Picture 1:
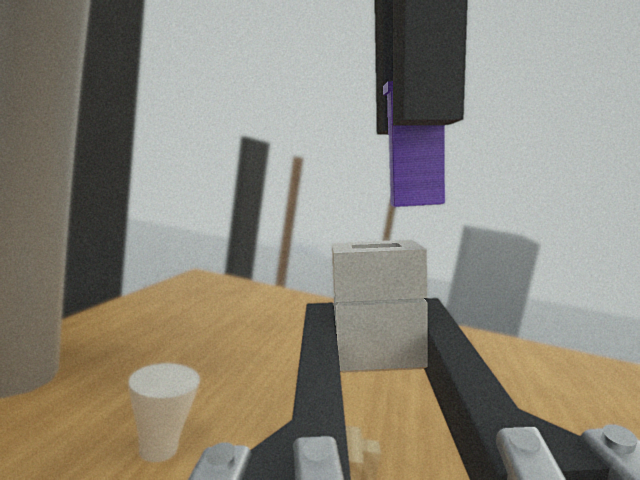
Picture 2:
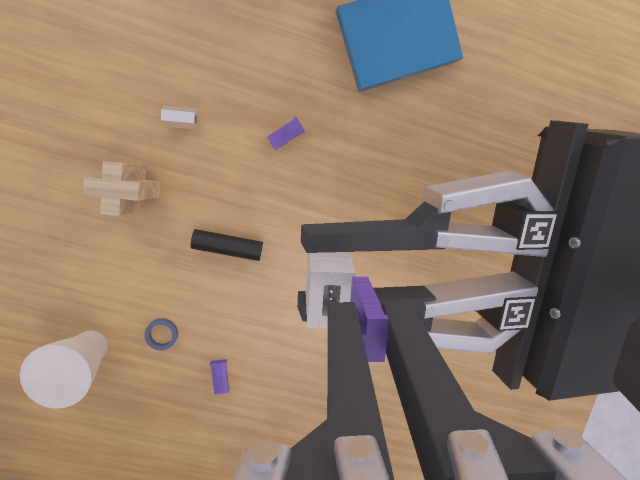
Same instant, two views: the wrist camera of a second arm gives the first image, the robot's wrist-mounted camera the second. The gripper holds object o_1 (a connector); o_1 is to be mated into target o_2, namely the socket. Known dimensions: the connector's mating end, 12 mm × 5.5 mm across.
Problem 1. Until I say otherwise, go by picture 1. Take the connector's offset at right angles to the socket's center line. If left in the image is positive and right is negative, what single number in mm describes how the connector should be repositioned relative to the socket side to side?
+10.2 mm
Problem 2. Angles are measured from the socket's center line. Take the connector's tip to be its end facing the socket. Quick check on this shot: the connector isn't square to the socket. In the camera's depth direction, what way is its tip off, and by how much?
Away from the camera, 2°
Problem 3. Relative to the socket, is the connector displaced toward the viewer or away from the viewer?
Toward the viewer
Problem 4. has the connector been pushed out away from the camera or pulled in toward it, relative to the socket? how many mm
pulled in toward the camera, 5.9 mm
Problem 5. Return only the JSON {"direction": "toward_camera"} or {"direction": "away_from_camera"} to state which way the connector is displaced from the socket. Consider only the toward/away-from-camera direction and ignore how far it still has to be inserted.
{"direction": "toward_camera"}
